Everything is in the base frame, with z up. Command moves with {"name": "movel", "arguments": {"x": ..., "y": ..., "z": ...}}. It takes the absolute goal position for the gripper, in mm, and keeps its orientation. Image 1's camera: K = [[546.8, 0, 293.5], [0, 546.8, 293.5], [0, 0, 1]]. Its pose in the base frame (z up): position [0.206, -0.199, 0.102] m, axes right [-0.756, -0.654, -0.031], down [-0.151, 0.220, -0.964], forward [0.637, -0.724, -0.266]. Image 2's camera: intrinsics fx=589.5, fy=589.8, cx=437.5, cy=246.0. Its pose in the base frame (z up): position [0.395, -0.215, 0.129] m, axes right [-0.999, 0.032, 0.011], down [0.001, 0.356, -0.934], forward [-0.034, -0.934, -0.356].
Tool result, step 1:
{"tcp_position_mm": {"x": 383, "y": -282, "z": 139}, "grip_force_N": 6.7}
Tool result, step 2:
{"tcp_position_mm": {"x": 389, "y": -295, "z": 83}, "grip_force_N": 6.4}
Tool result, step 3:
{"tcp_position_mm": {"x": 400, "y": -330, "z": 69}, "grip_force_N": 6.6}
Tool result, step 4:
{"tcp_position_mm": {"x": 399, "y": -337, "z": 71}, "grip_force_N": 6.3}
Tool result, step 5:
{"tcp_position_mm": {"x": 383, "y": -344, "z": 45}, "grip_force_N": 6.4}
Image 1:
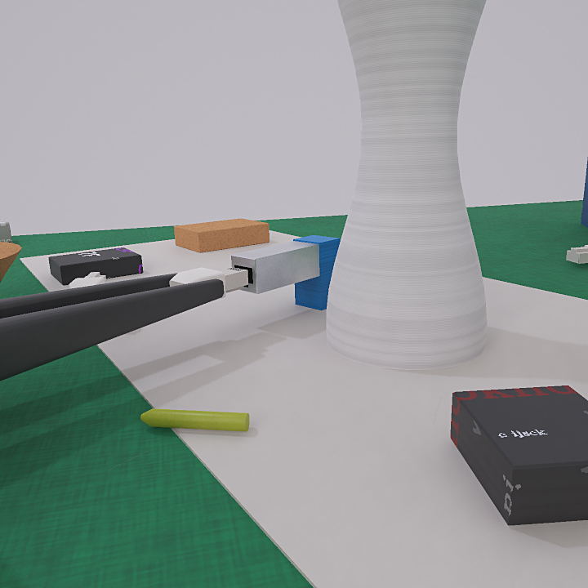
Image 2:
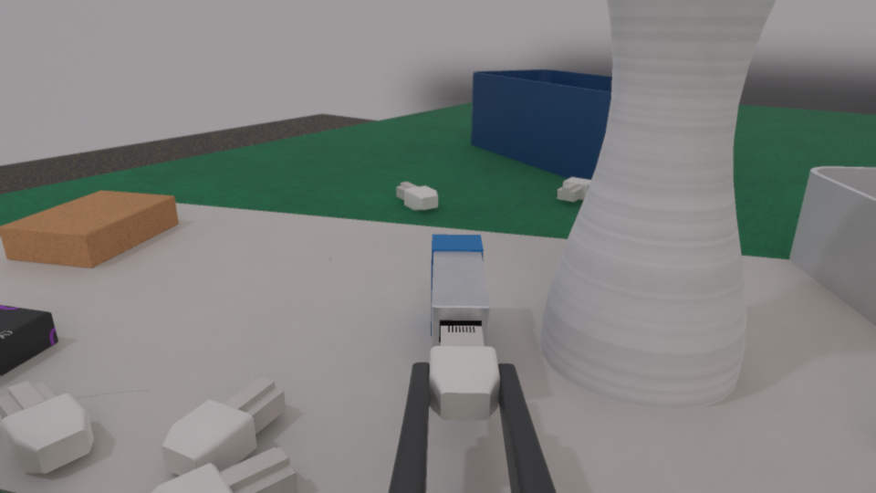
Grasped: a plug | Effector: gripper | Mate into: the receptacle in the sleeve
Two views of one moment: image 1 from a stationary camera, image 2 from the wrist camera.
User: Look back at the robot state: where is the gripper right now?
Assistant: {"x": 383, "y": -344, "z": 45}

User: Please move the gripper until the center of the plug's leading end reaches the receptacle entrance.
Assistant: {"name": "movel", "arguments": {"x": 383, "y": -346, "z": 45}}

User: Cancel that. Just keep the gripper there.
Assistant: {"name": "movel", "arguments": {"x": 383, "y": -344, "z": 45}}

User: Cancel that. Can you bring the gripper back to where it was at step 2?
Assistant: {"name": "movel", "arguments": {"x": 389, "y": -295, "z": 83}}
